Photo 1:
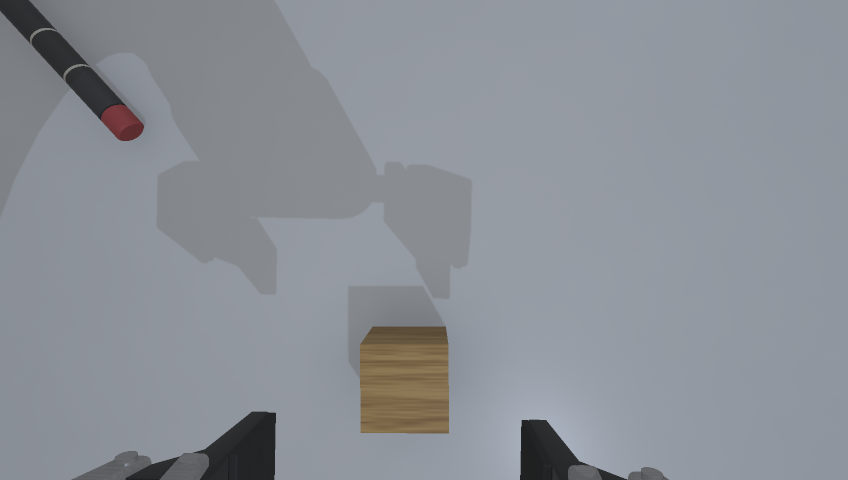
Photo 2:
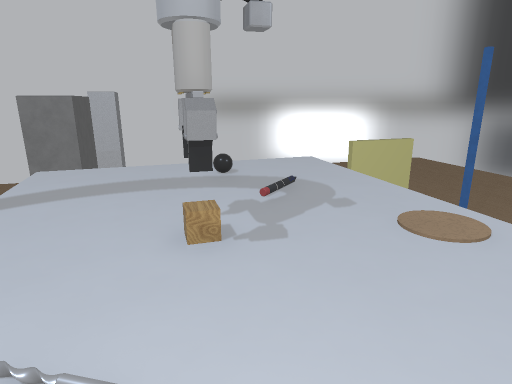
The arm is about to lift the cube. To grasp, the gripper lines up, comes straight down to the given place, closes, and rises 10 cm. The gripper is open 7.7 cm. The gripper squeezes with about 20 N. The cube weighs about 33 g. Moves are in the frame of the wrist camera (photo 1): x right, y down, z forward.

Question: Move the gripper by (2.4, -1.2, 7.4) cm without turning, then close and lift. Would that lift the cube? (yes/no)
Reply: no

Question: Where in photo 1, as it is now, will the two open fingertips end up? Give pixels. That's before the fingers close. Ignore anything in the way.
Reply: (377, 348) and (534, 352)

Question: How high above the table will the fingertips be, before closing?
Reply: 1.3 cm
